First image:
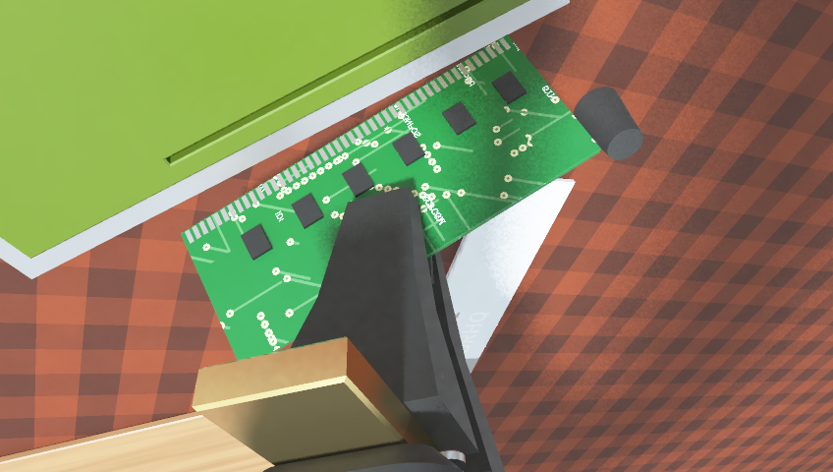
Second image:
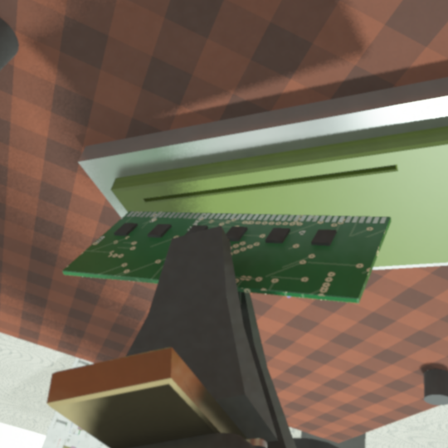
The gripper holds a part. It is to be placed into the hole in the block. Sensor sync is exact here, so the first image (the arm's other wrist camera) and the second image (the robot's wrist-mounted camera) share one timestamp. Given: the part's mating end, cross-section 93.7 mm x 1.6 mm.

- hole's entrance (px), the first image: (324, 80)
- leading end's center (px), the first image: (345, 134)
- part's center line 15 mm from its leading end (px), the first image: (373, 180)
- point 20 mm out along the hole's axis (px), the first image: (338, 124)
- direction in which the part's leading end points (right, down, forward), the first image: [-0.49, -0.78, 0.39]
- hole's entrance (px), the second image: (257, 186)
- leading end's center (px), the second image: (244, 215)
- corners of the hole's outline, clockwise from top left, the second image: (146, 199), (389, 166), (390, 171), (149, 202)
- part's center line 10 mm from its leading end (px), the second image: (231, 231)
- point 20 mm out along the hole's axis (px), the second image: (247, 230)
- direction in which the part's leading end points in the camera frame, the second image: [0.42, -0.56, 0.71]
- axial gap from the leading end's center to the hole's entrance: 0.0179 m
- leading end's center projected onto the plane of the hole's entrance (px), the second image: (253, 176)
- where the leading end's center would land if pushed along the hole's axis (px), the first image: (332, 95)
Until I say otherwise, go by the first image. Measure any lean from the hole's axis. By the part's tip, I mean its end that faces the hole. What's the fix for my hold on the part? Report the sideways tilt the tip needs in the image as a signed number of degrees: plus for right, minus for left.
11.4°
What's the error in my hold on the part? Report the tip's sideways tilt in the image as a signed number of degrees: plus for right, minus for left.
-11.4°
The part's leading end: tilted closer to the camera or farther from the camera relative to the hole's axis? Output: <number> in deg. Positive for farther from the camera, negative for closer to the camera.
-18.6
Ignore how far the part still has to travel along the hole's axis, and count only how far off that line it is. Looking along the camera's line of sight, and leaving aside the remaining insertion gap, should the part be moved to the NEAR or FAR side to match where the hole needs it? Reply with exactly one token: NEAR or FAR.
NEAR
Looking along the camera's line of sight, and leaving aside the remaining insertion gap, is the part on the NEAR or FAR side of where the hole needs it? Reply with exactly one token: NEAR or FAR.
FAR
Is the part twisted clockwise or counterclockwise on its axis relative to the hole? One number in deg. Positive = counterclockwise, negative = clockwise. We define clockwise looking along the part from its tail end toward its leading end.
-2.4
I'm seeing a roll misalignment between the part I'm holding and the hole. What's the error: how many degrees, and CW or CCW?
2.4° CW
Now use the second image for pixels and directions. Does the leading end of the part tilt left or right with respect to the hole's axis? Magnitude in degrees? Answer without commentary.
right, 16.0°
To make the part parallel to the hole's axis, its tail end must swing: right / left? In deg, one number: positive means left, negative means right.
-16.0
